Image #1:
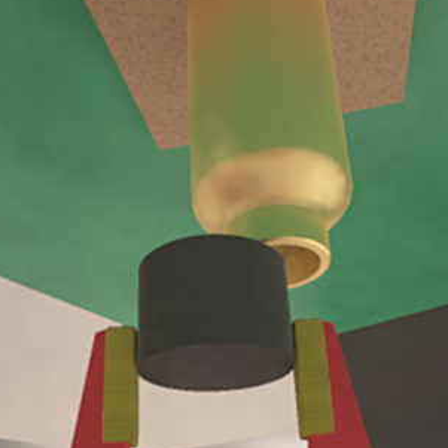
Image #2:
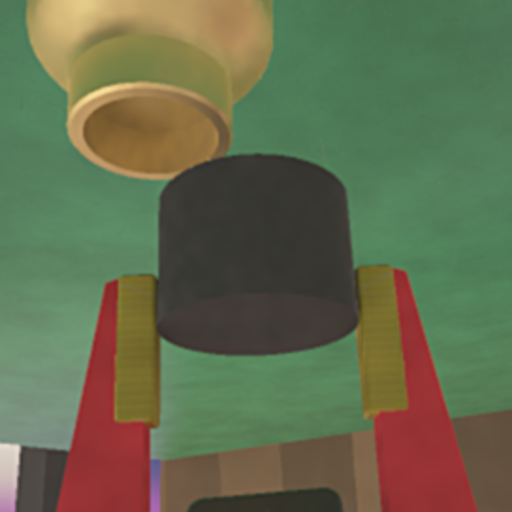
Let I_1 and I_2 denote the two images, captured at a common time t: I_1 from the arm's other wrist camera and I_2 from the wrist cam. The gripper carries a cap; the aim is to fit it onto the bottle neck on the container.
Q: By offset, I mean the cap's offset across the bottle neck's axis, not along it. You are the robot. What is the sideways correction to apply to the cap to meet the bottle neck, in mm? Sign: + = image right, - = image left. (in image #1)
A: +16 mm
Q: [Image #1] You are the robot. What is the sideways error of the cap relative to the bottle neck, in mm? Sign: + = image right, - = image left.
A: -16 mm
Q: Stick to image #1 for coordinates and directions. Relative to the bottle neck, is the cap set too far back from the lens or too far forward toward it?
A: Too far forward toward the lens, 12 mm.
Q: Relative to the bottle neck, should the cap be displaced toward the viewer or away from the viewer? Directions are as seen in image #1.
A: Away from the viewer
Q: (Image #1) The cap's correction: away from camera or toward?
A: Away from the camera.
